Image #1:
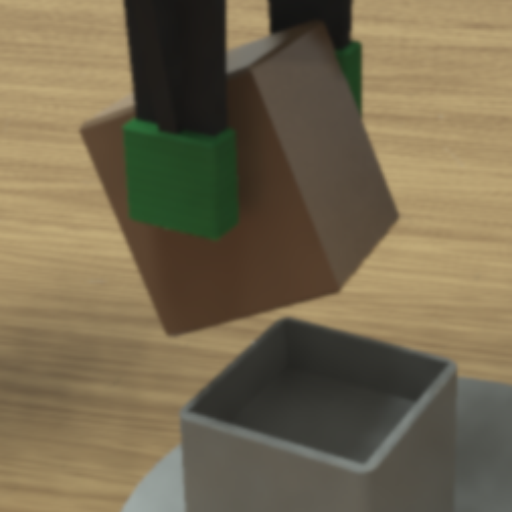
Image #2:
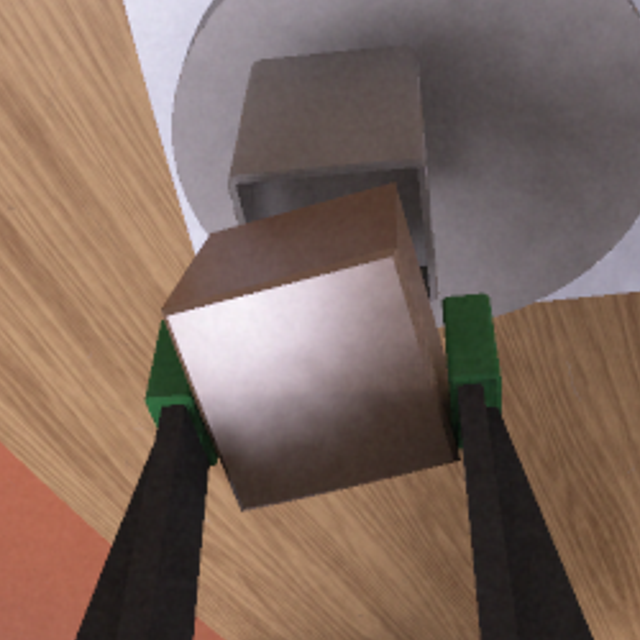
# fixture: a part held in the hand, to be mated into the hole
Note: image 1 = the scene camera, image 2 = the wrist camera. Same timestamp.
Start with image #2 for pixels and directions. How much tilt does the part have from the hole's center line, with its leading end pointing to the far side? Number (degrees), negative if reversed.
24

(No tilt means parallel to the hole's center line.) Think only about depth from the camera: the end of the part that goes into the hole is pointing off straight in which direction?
Away from the camera

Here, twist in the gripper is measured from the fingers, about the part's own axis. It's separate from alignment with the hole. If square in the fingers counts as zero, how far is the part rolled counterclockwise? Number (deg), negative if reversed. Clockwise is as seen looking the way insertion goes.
10

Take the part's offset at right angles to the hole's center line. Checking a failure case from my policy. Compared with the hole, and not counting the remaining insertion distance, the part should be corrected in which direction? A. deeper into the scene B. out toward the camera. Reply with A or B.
A

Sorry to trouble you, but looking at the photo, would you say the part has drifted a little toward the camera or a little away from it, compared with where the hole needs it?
toward

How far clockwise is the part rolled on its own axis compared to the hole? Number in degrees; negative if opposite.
-10

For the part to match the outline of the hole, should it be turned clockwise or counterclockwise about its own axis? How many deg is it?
clockwise, 10°

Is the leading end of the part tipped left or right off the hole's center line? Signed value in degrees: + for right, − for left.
3

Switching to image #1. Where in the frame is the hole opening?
(321, 386)

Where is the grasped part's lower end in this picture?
(288, 278)

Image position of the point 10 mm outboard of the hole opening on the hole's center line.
(320, 330)

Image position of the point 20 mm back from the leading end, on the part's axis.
(239, 159)

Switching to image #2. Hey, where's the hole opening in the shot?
(337, 244)

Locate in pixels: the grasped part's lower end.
(329, 294)

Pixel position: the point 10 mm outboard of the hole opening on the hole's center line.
(336, 284)

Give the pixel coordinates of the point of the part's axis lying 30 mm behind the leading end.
(315, 375)

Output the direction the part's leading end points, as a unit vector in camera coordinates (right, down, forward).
[-0.04, -0.24, 0.97]

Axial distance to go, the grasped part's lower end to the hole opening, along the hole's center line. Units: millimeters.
18 mm

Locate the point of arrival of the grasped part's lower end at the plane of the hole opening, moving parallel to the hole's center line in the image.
(332, 221)

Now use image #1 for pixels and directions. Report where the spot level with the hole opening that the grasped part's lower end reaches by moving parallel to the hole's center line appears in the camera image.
(291, 378)
